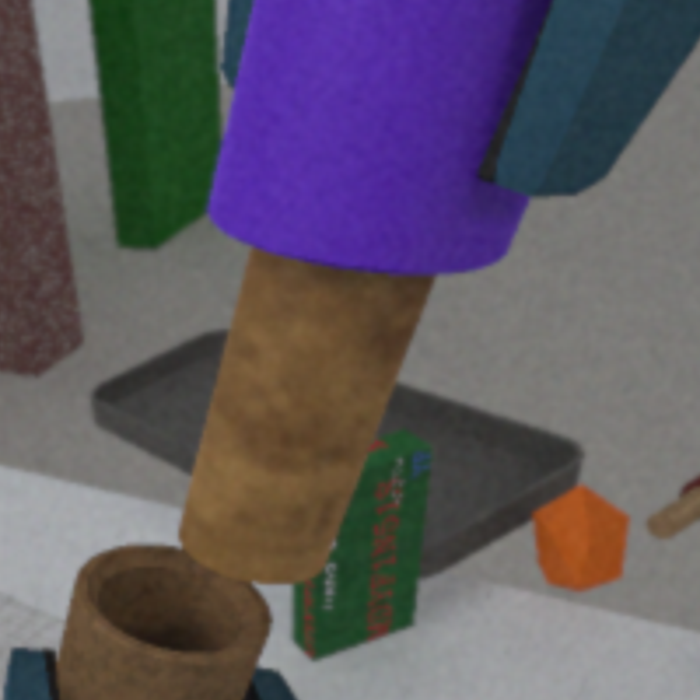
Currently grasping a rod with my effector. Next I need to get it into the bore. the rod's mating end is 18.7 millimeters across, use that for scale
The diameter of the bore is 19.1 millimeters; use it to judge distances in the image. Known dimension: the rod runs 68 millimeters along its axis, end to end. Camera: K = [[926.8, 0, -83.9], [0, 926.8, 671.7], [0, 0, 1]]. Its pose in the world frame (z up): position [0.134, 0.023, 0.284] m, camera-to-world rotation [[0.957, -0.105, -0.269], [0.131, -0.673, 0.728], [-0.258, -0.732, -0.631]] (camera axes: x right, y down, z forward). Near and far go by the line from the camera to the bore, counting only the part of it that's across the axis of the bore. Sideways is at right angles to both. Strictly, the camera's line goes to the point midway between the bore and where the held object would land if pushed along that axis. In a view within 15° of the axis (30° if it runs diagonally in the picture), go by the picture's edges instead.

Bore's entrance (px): (172, 597)
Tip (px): (251, 543)
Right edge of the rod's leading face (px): (326, 561)
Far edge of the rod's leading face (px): (260, 510)
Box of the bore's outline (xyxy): [100, 555, 246, 643]
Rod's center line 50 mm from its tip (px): (394, 92)
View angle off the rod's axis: 60 degrees
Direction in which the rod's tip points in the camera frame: [-0.04, 0.76, 0.65]
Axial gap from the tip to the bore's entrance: 7.2 mm
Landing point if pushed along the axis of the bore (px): (234, 588)
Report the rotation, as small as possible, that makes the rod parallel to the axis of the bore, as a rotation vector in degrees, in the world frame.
[1, 2, 0]
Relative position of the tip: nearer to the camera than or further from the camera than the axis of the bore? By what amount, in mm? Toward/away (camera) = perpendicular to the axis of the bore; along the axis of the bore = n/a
Further, 6.3 mm
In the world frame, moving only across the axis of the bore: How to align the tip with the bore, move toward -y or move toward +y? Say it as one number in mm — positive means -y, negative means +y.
4.0
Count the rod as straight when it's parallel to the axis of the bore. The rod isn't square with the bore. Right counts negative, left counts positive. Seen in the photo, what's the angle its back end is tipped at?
2°
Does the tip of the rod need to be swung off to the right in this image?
No.
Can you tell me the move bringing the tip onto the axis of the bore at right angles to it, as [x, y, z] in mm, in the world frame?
[-8.1, -4.0, 2.9]
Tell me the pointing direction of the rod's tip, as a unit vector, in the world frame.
[-0.29, -0.05, -0.96]
